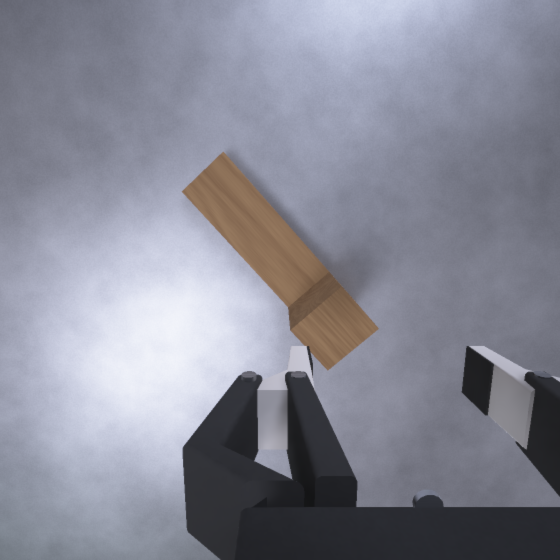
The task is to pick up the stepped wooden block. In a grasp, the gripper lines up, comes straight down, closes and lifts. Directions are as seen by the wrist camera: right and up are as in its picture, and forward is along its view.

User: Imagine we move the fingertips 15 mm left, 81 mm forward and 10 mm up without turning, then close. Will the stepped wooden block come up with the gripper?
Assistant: Yes.

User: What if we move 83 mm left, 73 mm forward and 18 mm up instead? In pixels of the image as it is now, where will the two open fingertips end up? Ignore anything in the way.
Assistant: (162, 309) and (264, 309)

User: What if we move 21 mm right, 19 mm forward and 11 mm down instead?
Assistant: (351, 383) and (488, 383)

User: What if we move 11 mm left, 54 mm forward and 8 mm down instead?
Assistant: (281, 359) and (393, 359)

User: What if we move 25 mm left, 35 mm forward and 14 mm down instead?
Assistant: (252, 379) and (376, 379)
